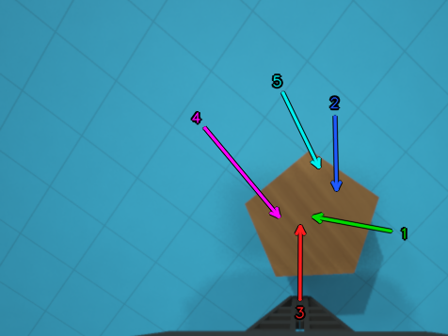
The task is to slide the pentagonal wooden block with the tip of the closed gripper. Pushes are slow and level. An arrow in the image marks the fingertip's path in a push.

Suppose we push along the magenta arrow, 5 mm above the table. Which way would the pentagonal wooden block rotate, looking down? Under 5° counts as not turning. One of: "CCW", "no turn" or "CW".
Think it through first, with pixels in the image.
The push goes from (204, 127) to (278, 216).
In the image, it goes mostly down.
The center of mass is at (311, 216).
The push's line passes left of the center of mass.
Pushing down, left of the center of mass, turns it counterclockwise.
Answer: CCW
